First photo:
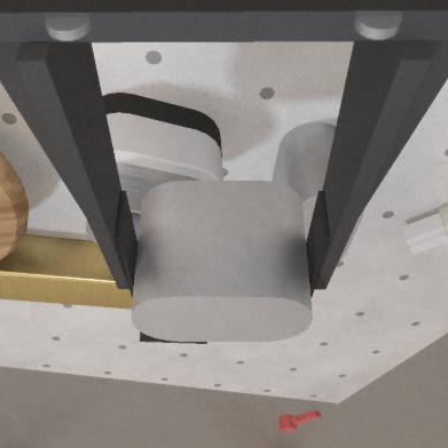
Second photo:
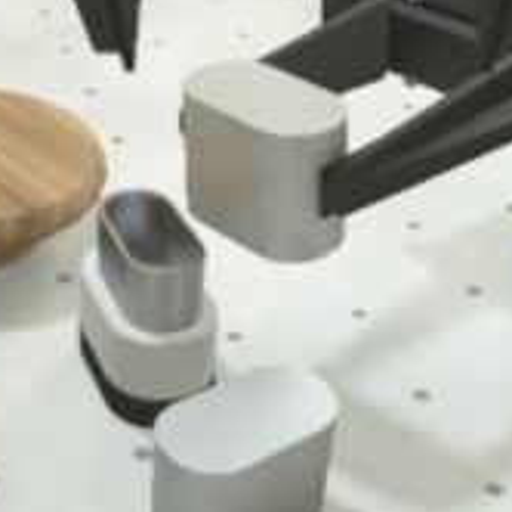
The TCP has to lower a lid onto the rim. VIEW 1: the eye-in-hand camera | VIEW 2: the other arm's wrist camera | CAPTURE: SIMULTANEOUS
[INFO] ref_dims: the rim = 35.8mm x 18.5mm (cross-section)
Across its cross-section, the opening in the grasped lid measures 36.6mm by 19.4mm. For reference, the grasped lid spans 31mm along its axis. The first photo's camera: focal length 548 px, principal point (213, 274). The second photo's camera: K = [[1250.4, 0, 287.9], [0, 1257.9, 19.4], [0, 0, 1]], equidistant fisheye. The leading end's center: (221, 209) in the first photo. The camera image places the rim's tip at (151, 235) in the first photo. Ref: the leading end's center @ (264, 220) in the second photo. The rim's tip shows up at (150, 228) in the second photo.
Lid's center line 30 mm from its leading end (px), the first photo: (221, 317)
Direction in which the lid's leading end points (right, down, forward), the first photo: [0.01, -0.86, 0.51]
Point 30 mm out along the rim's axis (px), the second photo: (155, 110)
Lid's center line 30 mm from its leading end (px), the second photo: (264, 99)
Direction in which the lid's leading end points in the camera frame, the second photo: [-0.01, 0.92, 0.39]
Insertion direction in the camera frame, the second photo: [-0.09, 0.92, 0.39]
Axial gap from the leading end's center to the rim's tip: 0.58 cm
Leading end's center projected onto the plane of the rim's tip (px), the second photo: (262, 242)
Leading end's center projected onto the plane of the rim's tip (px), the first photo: (220, 192)
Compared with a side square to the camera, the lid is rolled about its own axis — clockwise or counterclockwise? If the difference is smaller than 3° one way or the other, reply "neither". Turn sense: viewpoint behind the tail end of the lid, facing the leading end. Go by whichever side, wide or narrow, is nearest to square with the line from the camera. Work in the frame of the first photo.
neither
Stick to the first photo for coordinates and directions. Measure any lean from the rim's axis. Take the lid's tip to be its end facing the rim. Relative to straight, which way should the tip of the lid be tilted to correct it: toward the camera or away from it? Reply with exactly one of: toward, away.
away
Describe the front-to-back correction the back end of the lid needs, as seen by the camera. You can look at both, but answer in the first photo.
Leaning toward the camera
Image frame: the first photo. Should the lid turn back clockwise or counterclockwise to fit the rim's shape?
clockwise
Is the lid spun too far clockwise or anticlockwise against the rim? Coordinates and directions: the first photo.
anticlockwise
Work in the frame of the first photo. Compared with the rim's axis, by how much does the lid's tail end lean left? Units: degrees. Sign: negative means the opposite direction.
3
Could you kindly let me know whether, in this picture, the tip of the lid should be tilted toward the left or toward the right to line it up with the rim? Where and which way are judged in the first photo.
The tip should be tilted toward the left.
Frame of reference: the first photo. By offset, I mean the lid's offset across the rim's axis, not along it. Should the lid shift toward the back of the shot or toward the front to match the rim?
Toward the back
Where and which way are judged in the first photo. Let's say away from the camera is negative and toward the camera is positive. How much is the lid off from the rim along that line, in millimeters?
+17.2 mm
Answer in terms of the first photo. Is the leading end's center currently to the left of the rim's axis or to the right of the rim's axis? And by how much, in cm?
Right, 1.87 cm
